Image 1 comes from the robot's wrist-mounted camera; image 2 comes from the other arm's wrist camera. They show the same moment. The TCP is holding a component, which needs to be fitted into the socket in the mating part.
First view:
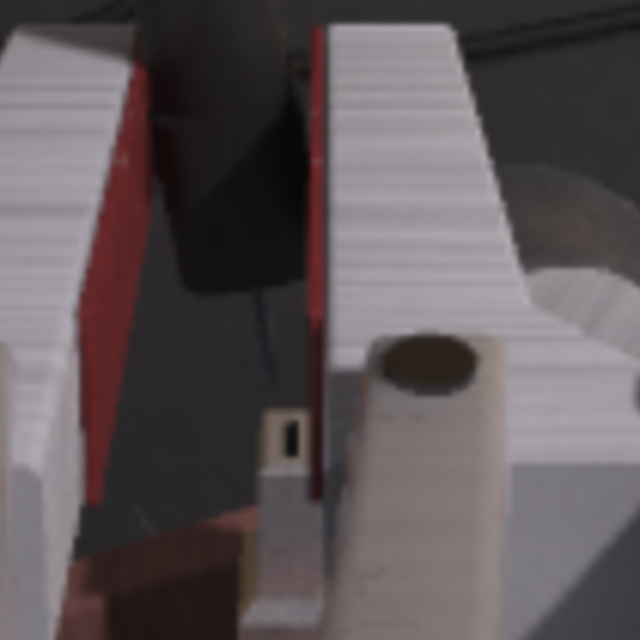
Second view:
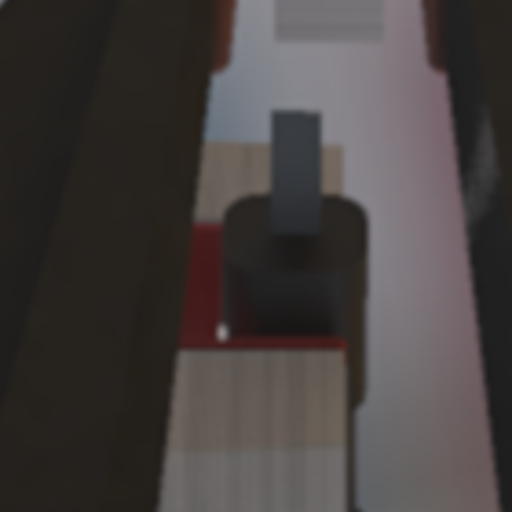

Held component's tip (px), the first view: (275, 372)
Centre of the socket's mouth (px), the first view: (291, 438)
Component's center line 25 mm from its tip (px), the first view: (216, 58)
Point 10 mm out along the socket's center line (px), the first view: (290, 320)
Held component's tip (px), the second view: (296, 112)
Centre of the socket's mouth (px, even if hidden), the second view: (329, 25)
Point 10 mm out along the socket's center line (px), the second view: (329, 132)
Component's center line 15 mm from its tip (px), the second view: (294, 287)
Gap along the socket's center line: 7.2 mm
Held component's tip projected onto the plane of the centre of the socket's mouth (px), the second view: (295, 35)
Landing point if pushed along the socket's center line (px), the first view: (275, 459)
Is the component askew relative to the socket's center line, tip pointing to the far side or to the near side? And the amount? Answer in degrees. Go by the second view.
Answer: Far side, 9°
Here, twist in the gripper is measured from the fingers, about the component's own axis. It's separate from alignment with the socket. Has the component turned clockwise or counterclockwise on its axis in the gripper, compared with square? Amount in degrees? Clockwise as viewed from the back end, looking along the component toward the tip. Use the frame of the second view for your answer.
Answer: 0°
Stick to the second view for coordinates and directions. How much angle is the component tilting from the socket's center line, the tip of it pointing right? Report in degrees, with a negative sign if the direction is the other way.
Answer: 1
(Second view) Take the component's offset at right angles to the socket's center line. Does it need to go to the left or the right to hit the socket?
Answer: right
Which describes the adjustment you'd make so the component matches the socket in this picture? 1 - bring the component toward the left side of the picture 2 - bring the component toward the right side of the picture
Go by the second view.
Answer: 2
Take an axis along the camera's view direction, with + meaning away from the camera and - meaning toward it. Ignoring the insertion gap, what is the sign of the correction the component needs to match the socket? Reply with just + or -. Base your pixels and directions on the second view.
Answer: +
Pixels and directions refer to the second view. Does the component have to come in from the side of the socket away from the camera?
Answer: No
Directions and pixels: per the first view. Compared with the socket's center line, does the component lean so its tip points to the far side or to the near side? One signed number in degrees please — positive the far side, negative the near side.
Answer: 0
